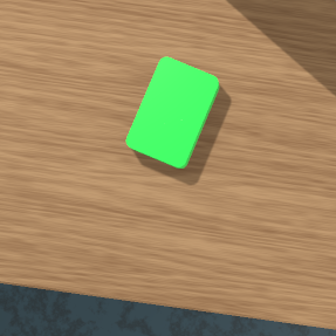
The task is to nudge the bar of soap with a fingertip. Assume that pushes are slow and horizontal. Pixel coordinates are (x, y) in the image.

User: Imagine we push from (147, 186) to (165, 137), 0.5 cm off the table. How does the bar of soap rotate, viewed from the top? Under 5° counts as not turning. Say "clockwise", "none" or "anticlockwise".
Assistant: none
